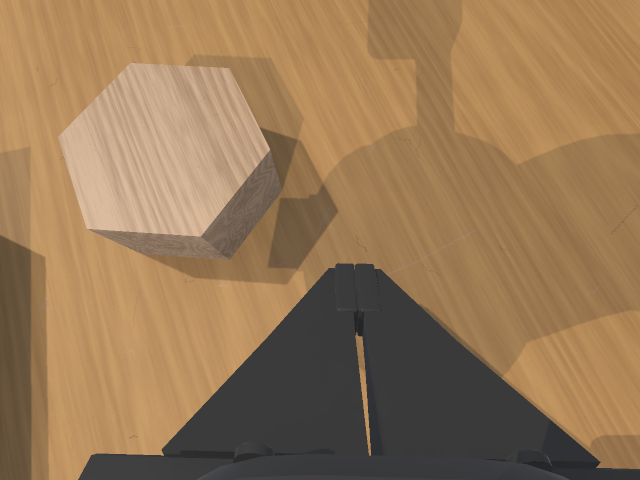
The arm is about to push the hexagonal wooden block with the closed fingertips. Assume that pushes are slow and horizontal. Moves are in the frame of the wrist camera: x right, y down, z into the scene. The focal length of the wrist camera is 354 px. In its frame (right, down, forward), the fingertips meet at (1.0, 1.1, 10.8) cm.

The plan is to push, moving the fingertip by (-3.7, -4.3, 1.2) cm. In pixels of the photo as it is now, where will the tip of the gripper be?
(241, 146)

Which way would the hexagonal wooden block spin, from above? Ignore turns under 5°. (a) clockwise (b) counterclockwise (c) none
b

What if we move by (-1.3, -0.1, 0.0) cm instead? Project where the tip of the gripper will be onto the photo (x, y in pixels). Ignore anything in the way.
(311, 271)

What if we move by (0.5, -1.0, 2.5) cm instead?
(360, 243)

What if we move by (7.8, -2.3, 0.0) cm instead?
(611, 199)
